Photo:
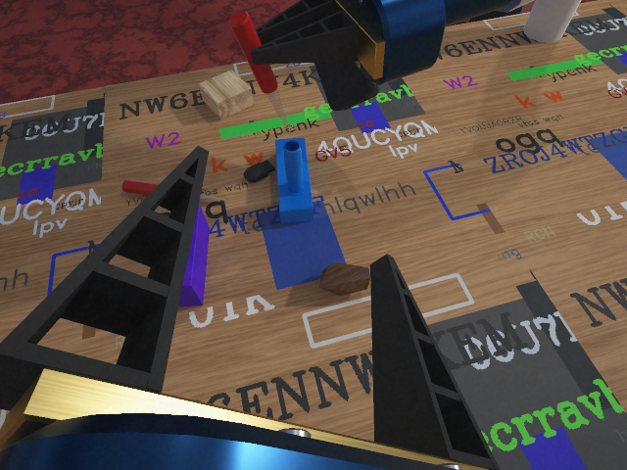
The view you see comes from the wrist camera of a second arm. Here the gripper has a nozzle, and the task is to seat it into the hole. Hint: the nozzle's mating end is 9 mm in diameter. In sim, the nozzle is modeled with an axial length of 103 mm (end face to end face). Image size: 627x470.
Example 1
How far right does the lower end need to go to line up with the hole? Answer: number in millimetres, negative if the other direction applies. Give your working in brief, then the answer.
Lower end at (290, 133), hole at (292, 146)
Gap along the axis ≈ 11.9 mm
Pushed straight in, it lands at (291, 145)
Its miss has a component of 0.5 px left
Scale that way ≈ 1.24 px/mm
Offset = 0.5 / 1.24 = 0.4 mm
Answer: 0.4
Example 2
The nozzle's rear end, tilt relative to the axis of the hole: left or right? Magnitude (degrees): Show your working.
Lower end at (290, 133)
50 mm back along its center line: (269, 87)
If it were straight, that would be at (285, 77)
The difference has a component of 16.9 px left
At about 1.49 px/mm, that's 16.9 / 1.49 = 11.3 mm
Its rear end leans asin(11.3 / 50) = 13° that way, so its lower end points right
Answer: left, 13 deg
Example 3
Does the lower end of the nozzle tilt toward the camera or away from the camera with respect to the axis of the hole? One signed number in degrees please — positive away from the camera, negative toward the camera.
8
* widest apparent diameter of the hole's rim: 14 px
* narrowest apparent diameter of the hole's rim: 10 px
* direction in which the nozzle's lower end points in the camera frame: [0.23, 0.41, 0.88]
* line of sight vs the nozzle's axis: 42 deg
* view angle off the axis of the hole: 46 deg
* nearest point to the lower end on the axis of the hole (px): (291, 134)
